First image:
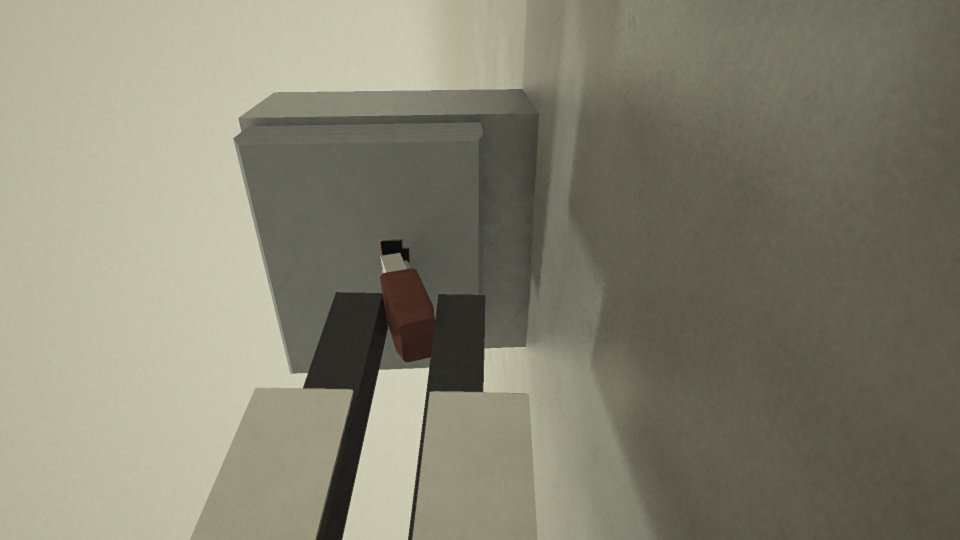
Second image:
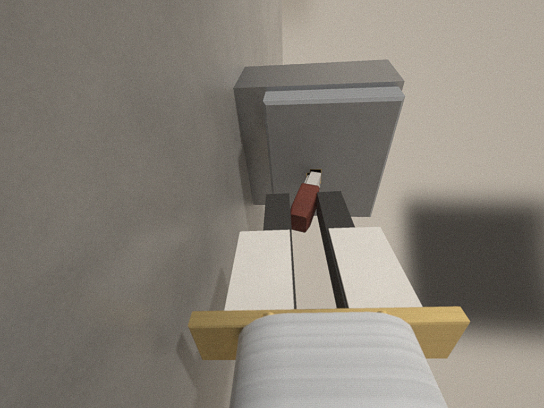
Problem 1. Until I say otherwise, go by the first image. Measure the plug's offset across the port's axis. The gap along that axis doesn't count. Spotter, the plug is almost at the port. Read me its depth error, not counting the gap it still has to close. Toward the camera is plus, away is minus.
-2.0 mm

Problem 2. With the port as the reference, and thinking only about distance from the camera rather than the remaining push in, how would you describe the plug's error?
Further from the camera than the target

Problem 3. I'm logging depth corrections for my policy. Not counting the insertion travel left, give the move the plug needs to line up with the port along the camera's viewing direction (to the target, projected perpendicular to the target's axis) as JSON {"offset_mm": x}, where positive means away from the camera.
{"offset_mm": -2.0}

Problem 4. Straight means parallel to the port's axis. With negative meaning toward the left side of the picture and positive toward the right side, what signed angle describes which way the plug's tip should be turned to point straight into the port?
+15°
